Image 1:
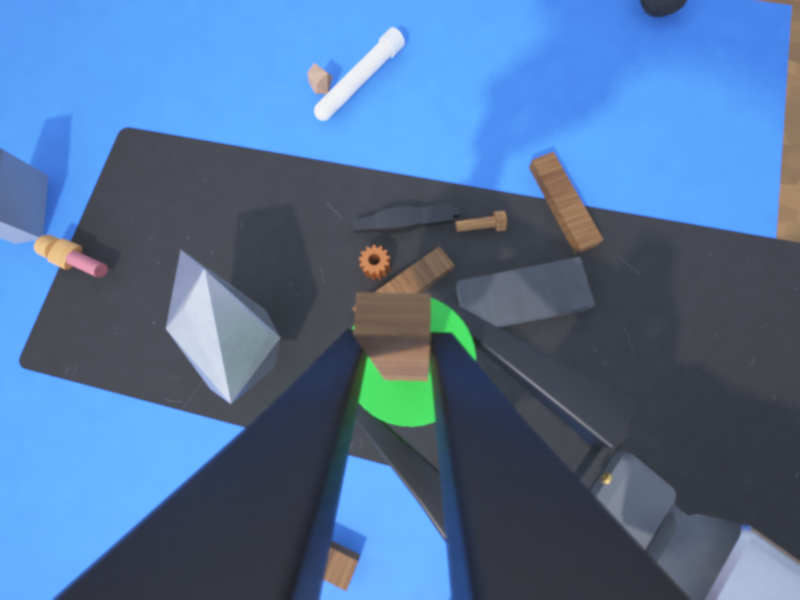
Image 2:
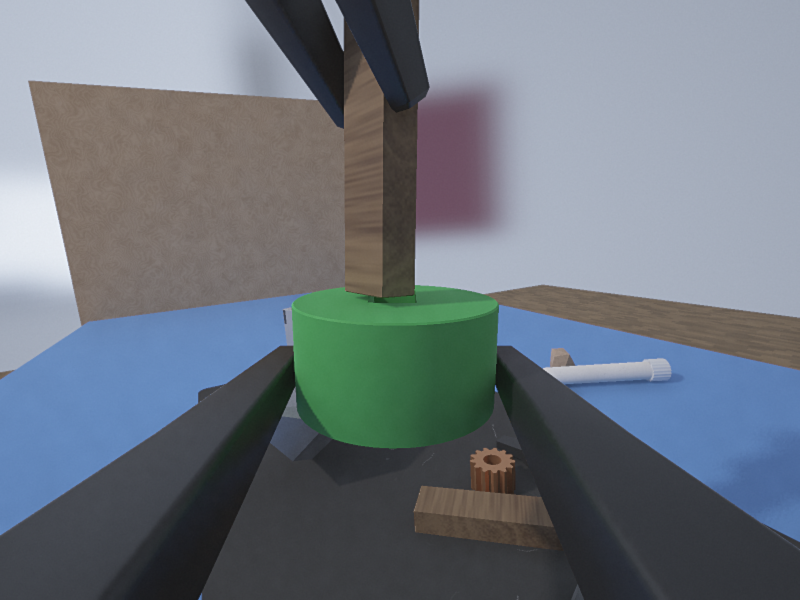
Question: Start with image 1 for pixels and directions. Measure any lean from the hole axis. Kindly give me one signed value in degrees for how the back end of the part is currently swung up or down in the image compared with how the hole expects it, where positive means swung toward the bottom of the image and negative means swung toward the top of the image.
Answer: -2°
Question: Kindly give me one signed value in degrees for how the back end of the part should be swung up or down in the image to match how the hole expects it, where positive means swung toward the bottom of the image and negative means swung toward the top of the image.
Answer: +2°
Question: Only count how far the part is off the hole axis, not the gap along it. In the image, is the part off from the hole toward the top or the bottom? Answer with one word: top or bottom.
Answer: bottom
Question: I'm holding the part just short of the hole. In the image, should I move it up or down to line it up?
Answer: up
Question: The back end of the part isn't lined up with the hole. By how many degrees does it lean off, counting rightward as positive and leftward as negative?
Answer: -2°
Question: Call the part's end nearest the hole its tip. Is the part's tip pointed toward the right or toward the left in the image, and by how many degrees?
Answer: Toward the right, 2°
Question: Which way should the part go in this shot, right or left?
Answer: It should go left.
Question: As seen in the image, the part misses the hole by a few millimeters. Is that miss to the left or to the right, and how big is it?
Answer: To the right, 2.7 mm
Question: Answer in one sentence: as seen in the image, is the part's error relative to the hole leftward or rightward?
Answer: Its error is rightward.
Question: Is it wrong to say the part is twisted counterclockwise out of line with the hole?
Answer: No
